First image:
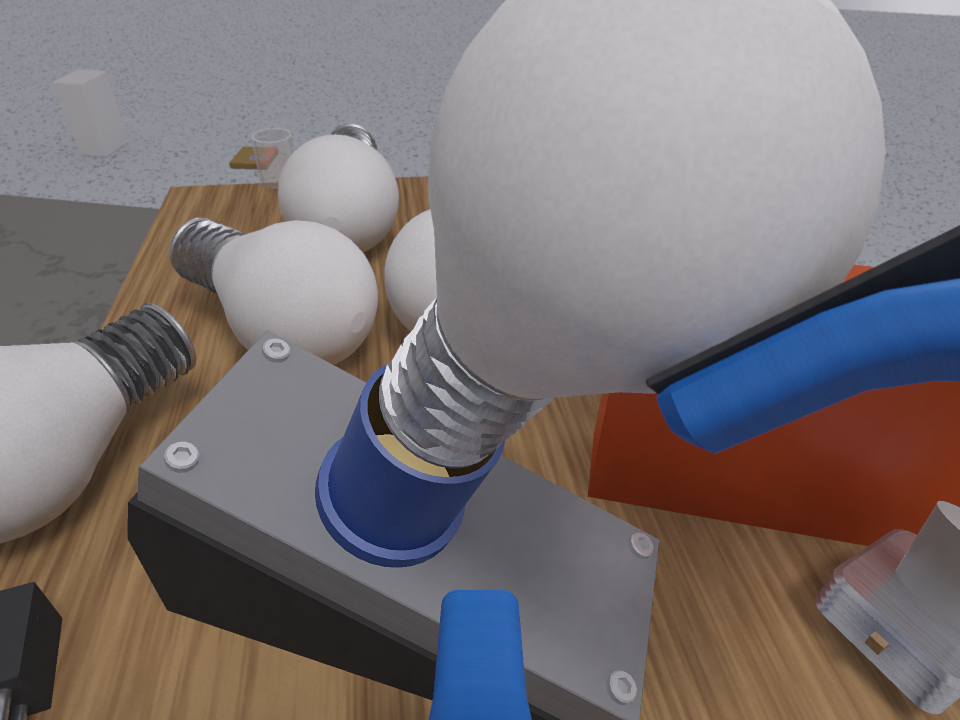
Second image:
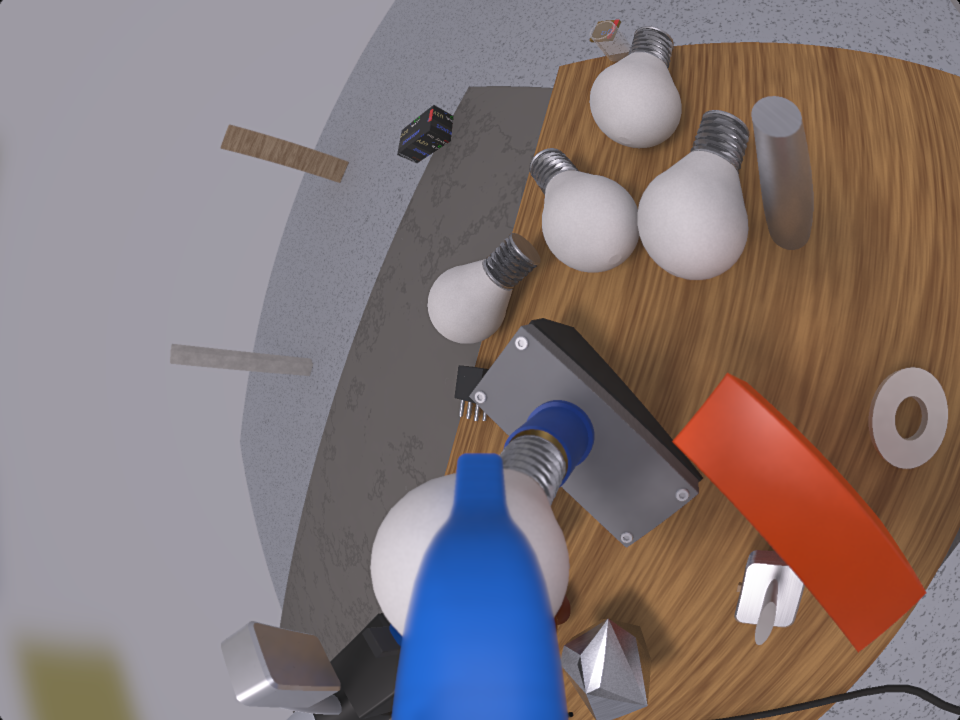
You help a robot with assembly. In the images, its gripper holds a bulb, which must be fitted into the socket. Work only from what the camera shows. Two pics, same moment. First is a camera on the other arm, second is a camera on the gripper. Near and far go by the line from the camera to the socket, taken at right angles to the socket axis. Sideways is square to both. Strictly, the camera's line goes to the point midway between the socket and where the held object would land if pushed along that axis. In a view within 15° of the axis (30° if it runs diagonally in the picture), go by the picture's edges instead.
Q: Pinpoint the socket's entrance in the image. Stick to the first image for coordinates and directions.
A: (435, 416)
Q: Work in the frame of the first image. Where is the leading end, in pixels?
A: (439, 409)
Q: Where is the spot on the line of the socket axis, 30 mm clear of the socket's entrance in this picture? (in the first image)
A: (497, 307)
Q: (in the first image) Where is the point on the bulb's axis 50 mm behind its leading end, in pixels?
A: (601, 225)
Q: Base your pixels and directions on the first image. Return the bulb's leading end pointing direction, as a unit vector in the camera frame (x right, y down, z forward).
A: [-0.48, 0.55, 0.69]
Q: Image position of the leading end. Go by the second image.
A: (534, 462)
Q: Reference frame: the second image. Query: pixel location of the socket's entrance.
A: (536, 460)
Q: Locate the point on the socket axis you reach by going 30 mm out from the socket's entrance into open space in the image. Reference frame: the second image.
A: (502, 495)
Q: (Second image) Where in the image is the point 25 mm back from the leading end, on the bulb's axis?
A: (512, 499)
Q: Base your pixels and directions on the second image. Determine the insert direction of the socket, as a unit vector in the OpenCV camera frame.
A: [0.49, -0.17, 0.85]
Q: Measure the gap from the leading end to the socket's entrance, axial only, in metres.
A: 0.002 m
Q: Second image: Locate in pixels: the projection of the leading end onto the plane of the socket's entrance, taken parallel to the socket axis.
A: (536, 460)
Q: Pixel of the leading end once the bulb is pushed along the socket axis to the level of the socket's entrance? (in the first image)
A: (435, 416)
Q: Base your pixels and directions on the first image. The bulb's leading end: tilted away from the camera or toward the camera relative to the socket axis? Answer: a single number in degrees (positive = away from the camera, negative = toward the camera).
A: 2
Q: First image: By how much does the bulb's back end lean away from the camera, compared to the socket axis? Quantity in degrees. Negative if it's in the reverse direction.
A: -2
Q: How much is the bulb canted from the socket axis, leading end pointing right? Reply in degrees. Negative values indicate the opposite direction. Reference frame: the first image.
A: -8
